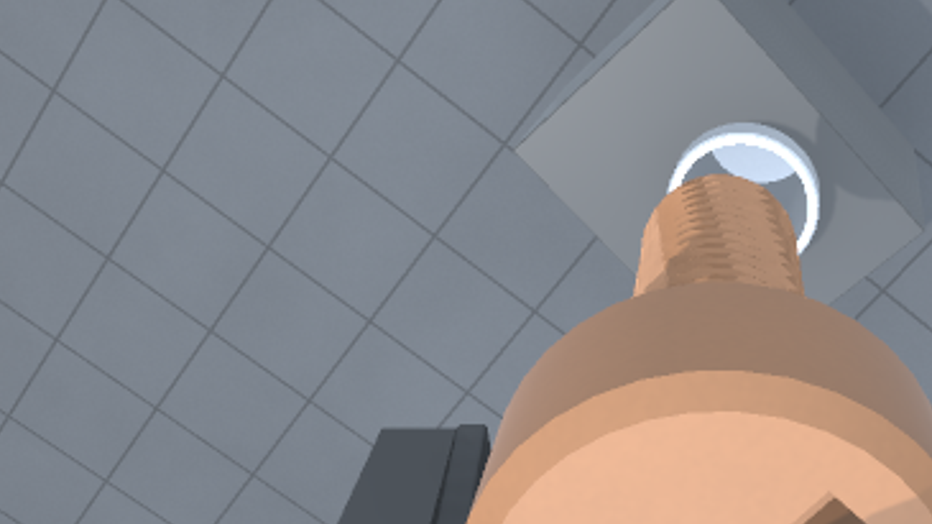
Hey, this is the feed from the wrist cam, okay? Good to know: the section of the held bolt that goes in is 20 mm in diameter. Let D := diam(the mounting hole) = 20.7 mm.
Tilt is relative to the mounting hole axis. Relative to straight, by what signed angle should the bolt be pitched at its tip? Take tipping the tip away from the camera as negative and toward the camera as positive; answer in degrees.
+3°
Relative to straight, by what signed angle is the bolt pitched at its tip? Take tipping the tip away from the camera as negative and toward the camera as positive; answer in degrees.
-3°
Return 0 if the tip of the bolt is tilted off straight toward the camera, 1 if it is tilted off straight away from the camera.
1
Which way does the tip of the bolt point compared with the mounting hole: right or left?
Left
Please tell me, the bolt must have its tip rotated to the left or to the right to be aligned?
To the right.
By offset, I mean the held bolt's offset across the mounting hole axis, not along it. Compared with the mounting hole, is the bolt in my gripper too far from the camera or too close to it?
It's too close to the camera.
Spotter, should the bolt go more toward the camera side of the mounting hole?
No
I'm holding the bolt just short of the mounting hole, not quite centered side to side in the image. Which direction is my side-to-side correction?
Rightward.
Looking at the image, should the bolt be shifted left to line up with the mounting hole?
No
